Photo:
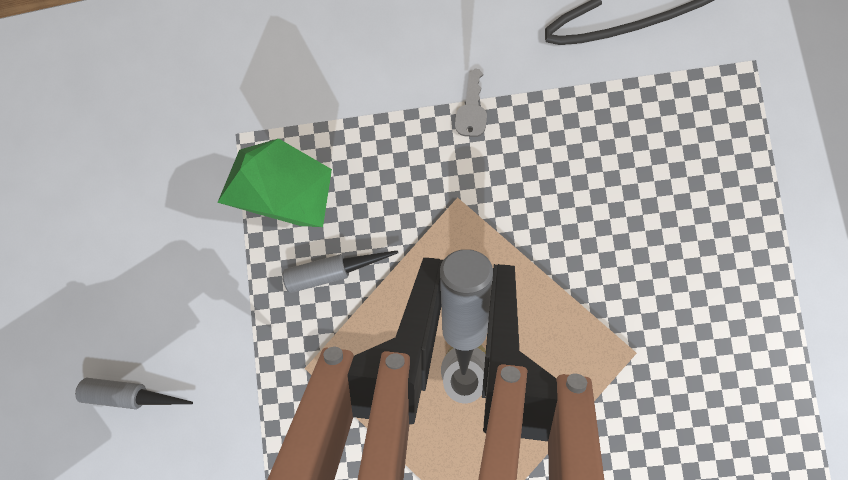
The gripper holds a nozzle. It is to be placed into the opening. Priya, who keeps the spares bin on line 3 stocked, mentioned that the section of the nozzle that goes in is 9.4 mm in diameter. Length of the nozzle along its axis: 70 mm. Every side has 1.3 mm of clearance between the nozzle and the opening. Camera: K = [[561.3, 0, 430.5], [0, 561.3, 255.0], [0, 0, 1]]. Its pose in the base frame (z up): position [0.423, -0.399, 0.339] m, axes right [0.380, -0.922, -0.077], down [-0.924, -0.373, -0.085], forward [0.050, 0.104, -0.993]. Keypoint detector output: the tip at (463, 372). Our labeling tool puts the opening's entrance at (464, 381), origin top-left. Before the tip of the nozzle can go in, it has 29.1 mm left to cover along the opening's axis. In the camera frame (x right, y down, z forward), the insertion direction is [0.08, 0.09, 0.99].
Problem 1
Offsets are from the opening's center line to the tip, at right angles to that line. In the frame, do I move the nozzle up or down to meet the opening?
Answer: down

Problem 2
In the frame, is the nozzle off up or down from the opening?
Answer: up
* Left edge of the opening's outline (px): (450, 381)

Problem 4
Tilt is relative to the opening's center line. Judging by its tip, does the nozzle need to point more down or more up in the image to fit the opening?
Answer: up

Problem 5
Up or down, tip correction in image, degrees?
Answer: Up 31°

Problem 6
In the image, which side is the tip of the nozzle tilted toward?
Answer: Left

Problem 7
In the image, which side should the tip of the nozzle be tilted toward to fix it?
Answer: Right

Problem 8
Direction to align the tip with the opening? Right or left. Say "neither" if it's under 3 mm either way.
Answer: neither
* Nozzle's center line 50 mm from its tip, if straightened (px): (460, 393)

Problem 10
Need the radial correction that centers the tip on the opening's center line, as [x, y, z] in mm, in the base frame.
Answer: [-6.8, -2.6, 0.0]

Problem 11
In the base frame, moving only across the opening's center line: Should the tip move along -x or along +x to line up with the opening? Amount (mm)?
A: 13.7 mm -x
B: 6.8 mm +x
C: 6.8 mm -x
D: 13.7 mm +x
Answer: C
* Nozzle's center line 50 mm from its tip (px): (465, 305)

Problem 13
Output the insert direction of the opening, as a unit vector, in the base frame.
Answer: [0.00, 0.00, -1.00]

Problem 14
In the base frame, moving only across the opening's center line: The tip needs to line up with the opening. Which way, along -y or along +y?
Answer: -y

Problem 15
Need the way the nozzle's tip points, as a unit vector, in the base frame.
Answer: [-0.49, -0.17, -0.85]
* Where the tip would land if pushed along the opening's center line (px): (464, 364)
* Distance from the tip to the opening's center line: 7.3 mm
